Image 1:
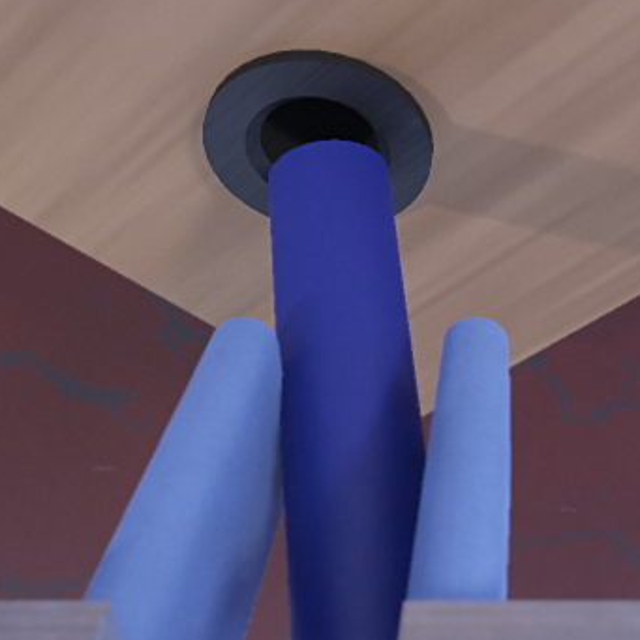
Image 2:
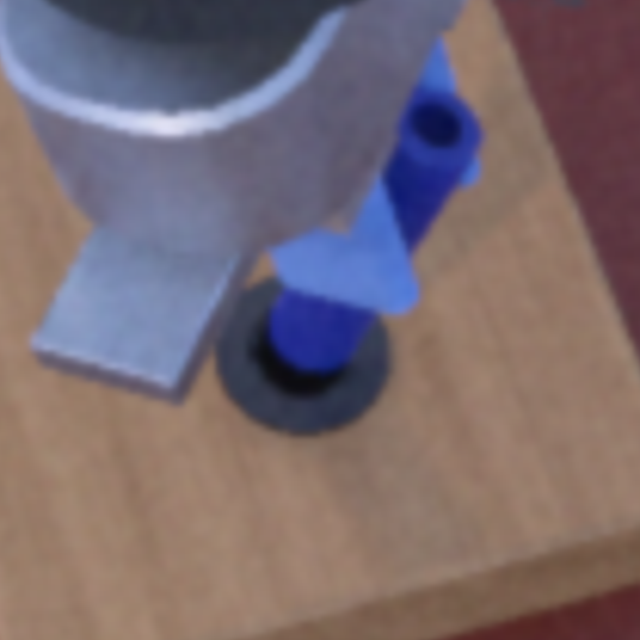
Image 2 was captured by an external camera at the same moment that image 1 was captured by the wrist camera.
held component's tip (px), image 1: (329, 177)
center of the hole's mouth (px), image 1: (318, 152)
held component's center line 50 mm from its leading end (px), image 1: (370, 626)
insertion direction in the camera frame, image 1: [0.00, -0.68, 0.73]
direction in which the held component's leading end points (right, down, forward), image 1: [-0.19, -0.79, 0.58]
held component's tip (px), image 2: (312, 331)
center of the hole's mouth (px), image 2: (303, 350)
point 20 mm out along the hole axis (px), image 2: (311, 290)
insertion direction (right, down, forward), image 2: [-0.04, 0.43, 0.90]
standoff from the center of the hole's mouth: 4 mm
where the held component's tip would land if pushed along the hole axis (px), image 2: (311, 342)
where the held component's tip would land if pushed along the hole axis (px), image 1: (333, 155)

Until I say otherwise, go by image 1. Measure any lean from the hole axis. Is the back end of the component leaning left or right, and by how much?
Right, 13°

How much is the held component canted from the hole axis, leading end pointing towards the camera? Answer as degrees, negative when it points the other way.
7
